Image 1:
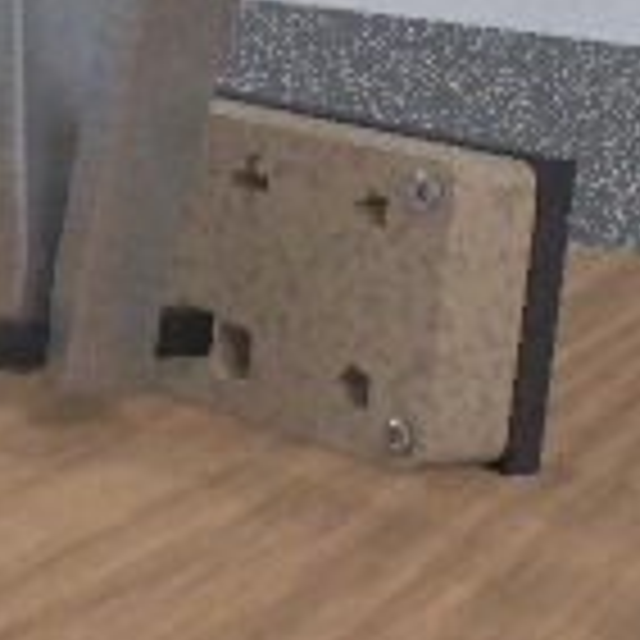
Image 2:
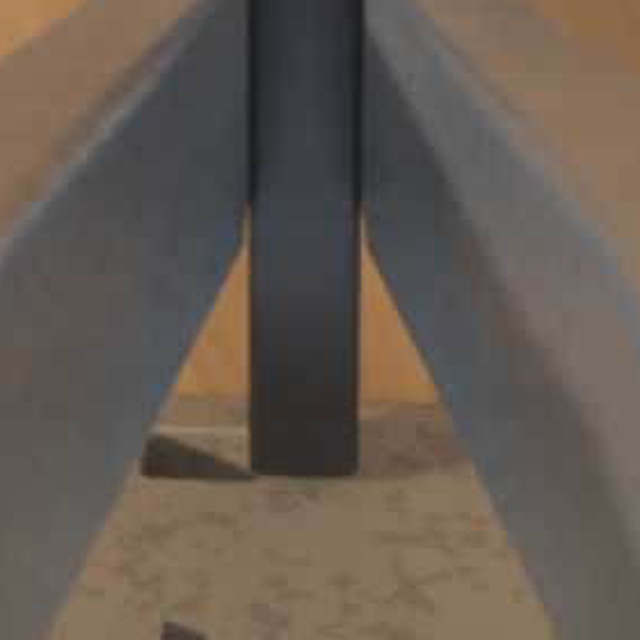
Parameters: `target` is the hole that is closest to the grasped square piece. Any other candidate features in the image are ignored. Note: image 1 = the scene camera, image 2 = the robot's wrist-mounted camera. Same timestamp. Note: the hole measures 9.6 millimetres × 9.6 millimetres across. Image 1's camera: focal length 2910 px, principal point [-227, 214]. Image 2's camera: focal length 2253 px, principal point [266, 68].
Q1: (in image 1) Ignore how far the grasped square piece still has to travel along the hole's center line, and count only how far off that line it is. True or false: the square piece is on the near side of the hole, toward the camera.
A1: False
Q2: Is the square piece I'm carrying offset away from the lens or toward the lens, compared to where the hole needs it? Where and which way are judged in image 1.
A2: It's offset away from the lens.
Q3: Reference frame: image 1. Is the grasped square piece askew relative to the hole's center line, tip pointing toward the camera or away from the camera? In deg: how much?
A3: 1° away
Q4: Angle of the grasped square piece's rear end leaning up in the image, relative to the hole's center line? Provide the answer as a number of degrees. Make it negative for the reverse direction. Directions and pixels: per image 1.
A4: 0
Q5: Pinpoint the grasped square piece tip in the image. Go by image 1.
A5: [199, 329]
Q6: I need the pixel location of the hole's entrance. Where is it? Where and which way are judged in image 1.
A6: [231, 351]
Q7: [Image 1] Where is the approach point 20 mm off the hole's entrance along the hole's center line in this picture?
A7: [150, 355]
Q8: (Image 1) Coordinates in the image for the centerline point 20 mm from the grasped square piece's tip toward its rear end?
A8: [121, 334]
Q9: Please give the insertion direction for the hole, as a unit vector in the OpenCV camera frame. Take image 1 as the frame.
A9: [0.83, -0.02, 0.55]
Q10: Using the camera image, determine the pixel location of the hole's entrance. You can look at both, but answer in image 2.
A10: [203, 453]
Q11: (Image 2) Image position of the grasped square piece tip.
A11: [303, 456]
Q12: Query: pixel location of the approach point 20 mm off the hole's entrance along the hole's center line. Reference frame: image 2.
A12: [208, 216]
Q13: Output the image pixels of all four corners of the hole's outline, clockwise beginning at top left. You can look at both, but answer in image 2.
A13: [148, 427], [264, 431], [262, 480], [139, 476]
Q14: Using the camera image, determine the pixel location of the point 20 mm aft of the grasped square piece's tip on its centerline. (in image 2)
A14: [304, 216]
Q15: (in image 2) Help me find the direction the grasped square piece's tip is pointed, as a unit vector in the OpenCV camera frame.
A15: [0.00, 0.97, 0.25]
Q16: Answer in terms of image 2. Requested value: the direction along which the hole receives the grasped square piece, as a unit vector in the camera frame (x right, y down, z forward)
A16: [-0.03, 0.97, 0.25]
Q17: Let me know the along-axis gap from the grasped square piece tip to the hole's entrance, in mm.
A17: 1.1
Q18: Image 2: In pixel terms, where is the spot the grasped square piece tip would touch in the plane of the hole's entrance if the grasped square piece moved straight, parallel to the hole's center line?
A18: [303, 469]
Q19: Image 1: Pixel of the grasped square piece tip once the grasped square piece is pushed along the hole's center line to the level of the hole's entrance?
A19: [204, 329]
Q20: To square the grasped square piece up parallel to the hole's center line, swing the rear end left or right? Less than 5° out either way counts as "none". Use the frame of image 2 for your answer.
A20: none
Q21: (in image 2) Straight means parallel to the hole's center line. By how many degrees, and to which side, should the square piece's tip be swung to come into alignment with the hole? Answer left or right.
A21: 2 degrees, left
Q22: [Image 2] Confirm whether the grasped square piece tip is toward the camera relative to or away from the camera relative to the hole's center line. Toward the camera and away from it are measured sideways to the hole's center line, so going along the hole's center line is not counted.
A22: Toward
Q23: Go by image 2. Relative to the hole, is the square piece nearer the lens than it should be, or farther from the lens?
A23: Nearer
